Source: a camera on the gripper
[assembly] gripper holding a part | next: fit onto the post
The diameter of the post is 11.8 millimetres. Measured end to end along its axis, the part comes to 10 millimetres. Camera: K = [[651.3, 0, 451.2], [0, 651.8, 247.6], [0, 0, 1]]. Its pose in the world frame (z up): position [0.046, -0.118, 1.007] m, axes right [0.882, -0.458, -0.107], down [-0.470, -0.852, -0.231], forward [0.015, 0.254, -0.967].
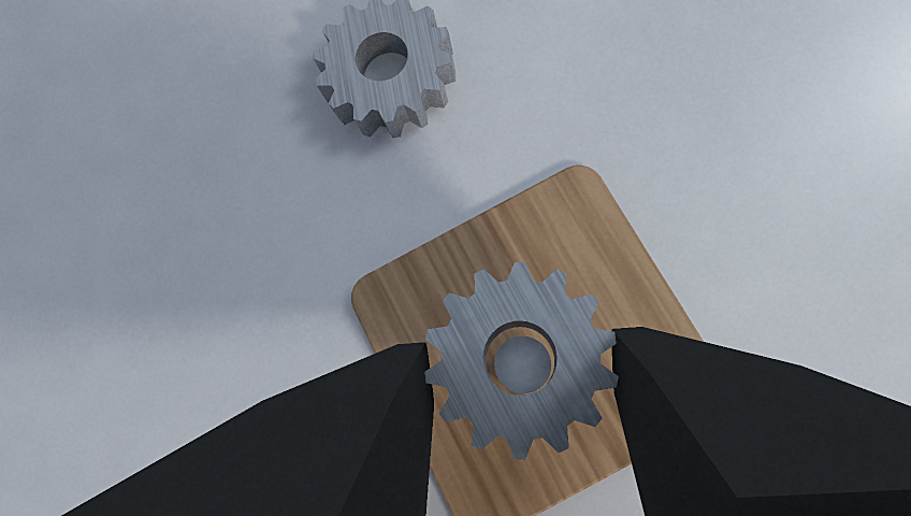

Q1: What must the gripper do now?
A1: It's lined up and straight, so guide it straight on.

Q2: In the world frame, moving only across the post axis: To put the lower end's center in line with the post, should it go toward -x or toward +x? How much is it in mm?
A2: +x, 0.2 mm

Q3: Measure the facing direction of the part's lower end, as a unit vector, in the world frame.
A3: [0.00, 0.00, -1.00]

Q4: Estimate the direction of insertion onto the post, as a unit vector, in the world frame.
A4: [0.00, 0.00, -1.00]

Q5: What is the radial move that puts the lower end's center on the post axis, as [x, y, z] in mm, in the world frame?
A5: [0.2, -0.7, 0.0]
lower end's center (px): (520, 361)
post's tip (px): (522, 364)
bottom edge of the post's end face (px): (523, 393)
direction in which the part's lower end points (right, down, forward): [0.11, 0.23, 0.97]
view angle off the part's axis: 4 degrees

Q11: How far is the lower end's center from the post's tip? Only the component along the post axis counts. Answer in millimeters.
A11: Unclear when looking along the axis: probably 0 to 14 mm. A look from the side would settle it.
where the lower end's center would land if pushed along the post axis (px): (520, 362)
